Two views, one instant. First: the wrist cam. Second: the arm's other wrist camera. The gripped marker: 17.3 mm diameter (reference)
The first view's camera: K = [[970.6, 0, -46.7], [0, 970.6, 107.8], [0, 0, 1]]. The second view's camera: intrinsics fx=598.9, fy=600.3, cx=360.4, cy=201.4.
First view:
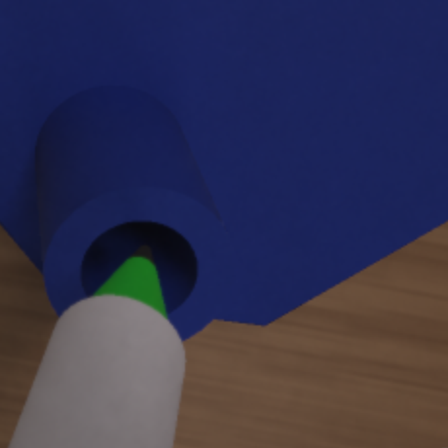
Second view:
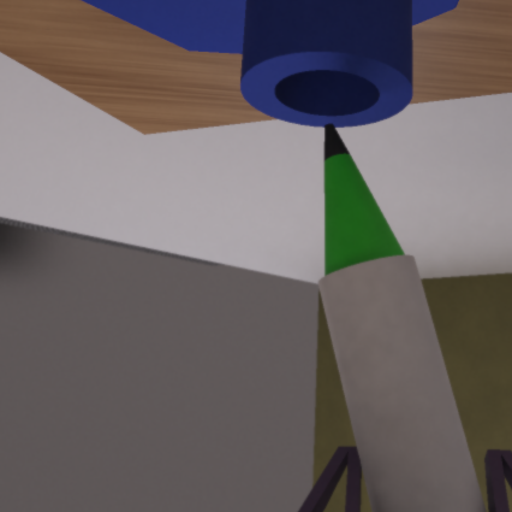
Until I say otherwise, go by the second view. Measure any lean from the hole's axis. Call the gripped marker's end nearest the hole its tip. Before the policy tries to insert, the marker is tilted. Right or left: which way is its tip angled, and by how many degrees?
Left, 15 degrees

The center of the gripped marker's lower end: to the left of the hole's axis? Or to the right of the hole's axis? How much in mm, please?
0 mm

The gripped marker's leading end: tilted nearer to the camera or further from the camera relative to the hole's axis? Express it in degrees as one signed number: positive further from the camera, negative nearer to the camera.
1

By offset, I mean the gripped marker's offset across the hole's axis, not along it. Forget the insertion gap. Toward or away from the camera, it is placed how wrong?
Too far away from the camera
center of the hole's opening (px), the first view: [138, 272]
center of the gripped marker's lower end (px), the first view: [145, 249]
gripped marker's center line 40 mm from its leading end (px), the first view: [101, 412]
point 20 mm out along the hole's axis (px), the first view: [157, 346]
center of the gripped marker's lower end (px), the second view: [328, 125]
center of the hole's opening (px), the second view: [327, 94]
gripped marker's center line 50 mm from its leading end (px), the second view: [400, 399]
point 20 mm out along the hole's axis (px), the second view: [323, 203]
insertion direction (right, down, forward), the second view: [0.01, -0.96, 0.26]
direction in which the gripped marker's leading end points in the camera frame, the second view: [-0.25, -0.93, 0.26]
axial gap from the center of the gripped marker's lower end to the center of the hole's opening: 3 mm
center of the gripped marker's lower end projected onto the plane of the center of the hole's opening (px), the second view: [329, 108]
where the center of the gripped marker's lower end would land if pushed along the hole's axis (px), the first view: [142, 239]
